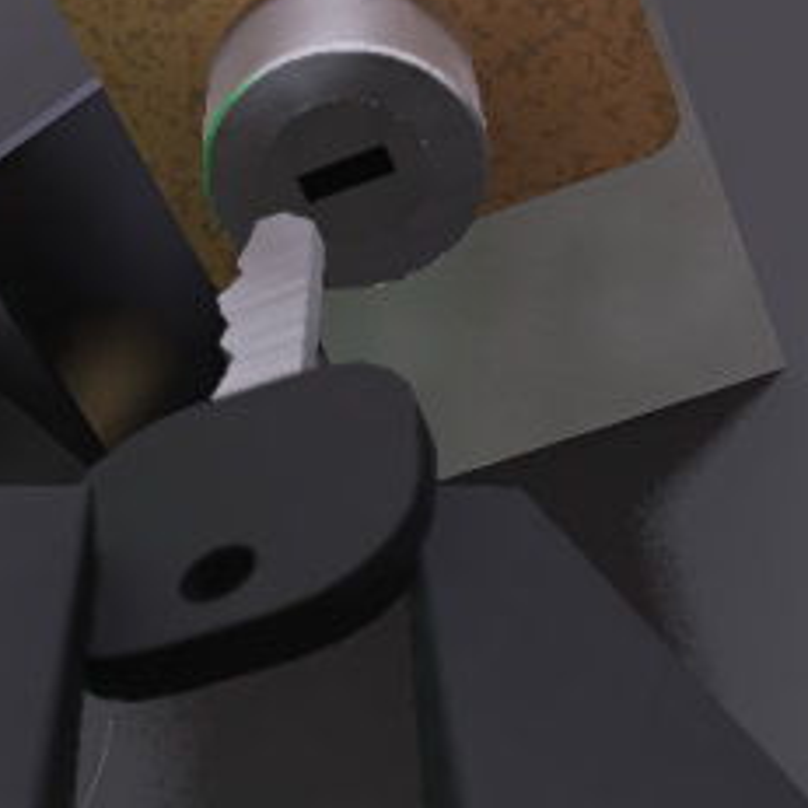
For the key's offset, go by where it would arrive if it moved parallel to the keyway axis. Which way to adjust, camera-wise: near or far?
Far.
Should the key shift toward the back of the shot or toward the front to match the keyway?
Toward the back
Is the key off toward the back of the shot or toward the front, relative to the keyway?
Toward the front
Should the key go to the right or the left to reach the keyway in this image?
The right
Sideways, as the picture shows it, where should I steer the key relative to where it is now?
Further right
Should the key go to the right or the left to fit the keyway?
It should go to the right.
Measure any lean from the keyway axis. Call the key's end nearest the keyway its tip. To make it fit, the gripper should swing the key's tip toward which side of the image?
Left
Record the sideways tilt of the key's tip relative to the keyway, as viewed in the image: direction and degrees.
Right, 3°
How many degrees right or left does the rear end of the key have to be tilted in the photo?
3° right.
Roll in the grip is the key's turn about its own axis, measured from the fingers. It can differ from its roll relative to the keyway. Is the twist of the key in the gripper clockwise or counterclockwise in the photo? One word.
counterclockwise
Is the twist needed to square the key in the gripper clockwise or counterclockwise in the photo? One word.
clockwise
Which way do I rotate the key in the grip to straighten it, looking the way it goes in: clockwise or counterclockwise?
clockwise
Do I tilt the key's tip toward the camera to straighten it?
Yes.
